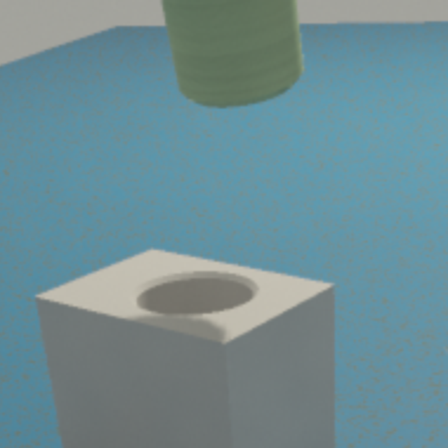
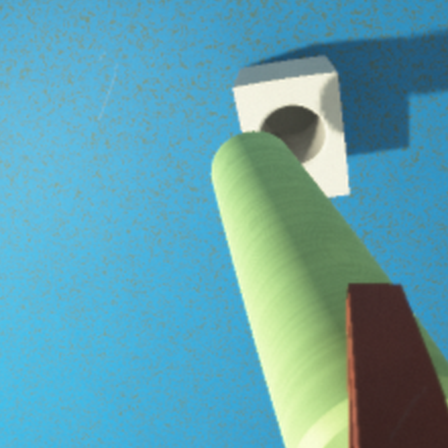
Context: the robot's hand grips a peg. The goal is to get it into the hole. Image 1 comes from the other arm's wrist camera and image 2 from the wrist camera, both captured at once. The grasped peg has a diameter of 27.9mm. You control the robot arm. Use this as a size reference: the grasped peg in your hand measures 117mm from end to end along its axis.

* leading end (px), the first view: [242, 86]
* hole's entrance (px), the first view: [194, 292]
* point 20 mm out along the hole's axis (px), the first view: [187, 205]
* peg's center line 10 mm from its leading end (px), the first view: [234, 37]
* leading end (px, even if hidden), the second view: [251, 168]
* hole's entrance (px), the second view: [293, 136]
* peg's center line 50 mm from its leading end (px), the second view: [284, 233]
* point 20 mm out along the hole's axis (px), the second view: [295, 153]
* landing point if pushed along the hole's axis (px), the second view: [255, 130]
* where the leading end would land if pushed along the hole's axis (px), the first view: [252, 277]
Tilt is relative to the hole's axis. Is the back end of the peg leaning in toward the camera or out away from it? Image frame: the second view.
toward
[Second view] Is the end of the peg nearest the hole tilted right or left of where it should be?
left
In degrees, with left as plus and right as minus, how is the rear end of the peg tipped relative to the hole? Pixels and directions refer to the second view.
-11°
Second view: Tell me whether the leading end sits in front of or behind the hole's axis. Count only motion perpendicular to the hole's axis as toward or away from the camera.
in front
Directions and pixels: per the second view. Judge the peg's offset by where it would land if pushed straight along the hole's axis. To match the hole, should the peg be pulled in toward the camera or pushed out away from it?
Pushed out
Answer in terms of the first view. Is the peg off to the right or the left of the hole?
It's off to the right.
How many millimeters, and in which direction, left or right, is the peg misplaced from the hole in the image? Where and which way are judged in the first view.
14.1 mm, right
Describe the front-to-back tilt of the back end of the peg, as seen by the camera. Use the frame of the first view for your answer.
Leaning toward the camera
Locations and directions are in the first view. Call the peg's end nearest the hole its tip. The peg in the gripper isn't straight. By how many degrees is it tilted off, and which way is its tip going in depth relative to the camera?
10°, tip away from the camera
